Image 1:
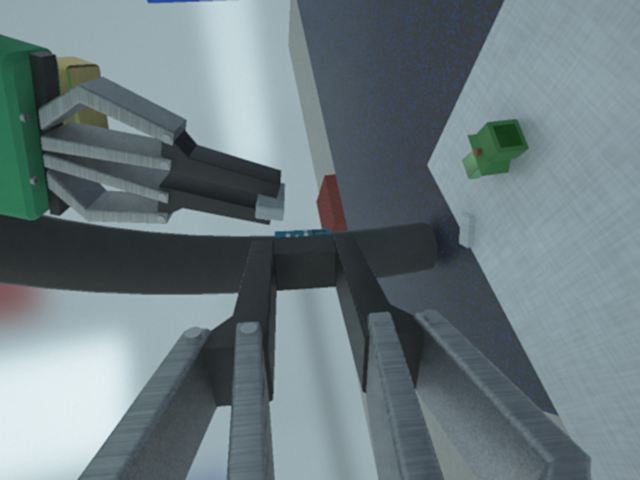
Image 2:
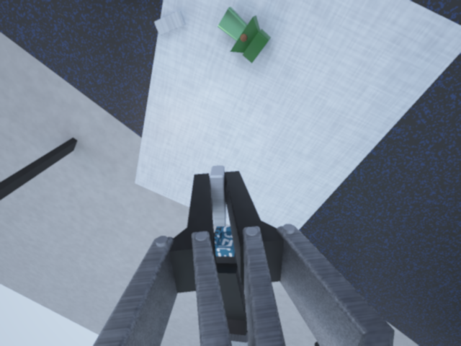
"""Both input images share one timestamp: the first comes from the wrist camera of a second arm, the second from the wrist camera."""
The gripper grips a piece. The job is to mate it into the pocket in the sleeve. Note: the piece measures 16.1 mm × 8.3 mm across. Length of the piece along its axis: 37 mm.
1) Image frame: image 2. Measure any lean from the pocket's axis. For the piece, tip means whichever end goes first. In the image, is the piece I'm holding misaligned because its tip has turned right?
No
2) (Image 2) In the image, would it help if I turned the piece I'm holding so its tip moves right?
Yes
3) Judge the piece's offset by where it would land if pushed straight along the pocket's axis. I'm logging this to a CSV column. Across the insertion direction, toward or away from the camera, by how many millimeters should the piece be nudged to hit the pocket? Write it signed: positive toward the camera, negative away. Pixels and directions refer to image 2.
-19
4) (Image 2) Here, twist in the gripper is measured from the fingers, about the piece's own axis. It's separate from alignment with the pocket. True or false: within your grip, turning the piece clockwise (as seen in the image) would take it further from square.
True
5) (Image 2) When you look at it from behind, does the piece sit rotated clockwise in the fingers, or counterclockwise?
clockwise
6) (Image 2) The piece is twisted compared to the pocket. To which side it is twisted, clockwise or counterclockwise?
Counterclockwise
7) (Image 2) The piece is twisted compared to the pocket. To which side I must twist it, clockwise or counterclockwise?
Clockwise
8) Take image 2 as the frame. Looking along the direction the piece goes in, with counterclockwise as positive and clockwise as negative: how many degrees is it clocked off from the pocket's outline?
10°
